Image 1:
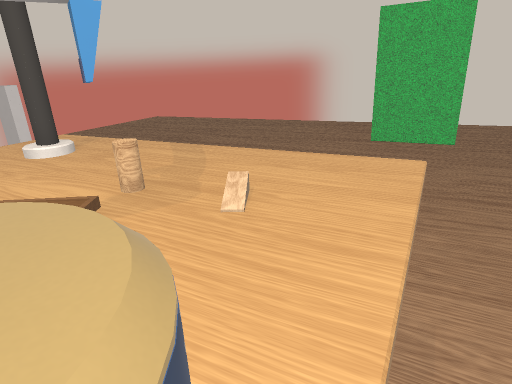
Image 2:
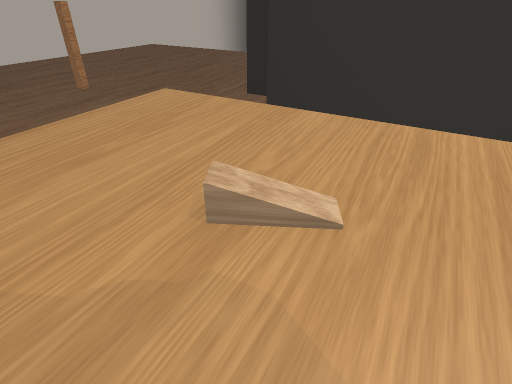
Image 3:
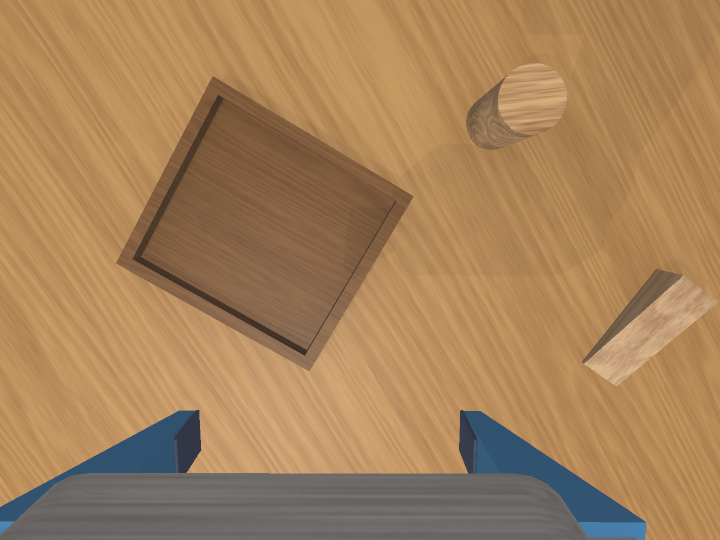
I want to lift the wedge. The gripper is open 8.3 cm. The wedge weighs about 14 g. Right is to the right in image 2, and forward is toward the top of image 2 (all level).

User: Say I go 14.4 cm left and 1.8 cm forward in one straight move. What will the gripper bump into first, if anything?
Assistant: Nothing
